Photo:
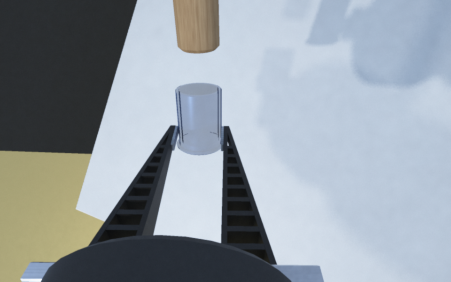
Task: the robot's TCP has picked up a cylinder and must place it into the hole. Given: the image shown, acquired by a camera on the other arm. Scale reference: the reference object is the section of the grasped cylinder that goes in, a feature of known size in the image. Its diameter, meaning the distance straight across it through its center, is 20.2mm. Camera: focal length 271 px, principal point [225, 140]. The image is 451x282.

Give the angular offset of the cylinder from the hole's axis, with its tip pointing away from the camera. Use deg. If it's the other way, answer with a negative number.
5
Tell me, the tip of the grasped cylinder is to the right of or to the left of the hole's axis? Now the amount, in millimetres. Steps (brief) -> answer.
Tip at [198, 48], hole at [198, 88]
Gap along the axis ≈ 22.9 mm
Pushed straight in, it lands at [200, 94]
Its miss has a component of 1.8 px to the right
Scale that way ≈ 1.86 px/mm
Offset = 1.8 / 1.86 = 1.0 mm
Answer: right, 1.0 mm
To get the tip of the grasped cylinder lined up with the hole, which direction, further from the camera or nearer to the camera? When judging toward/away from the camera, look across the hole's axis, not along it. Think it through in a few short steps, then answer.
Tip at [198, 48], hole at [198, 88]
Gap along the axis ≈ 22.9 mm
Pushed straight in, it lands at [200, 94]
Its miss has a component of 5.5 px nearer to the camera
Scale that way ≈ 0.56 px/mm
Offset = 5.5 / 0.56 = 9.8 mm
Answer: further
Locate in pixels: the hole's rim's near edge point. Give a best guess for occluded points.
[198, 95]
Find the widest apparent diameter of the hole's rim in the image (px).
40 px
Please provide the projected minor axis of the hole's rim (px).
12 px
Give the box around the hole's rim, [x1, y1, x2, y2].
[178, 83, 218, 95]
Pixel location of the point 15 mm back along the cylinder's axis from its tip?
[196, 15]
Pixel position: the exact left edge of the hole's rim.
[178, 89]
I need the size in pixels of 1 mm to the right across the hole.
1.8
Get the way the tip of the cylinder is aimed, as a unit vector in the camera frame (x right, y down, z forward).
[0.01, 0.84, 0.55]
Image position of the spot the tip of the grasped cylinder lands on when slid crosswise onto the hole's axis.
[196, 45]
